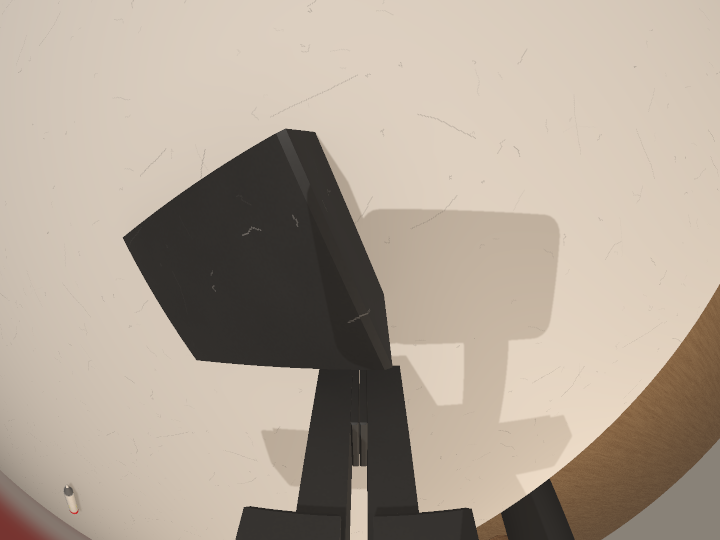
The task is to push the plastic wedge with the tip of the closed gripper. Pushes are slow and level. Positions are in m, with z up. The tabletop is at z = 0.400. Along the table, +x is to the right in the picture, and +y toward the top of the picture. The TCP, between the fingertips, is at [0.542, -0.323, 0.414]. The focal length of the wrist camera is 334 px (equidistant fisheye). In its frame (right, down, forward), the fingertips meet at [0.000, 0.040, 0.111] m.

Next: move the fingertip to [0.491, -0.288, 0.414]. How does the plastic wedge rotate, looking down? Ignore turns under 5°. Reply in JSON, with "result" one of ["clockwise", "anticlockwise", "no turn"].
{"result": "clockwise"}

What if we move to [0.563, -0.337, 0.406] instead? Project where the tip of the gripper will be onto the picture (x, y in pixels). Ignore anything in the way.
[413, 399]

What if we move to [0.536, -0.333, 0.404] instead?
[346, 389]
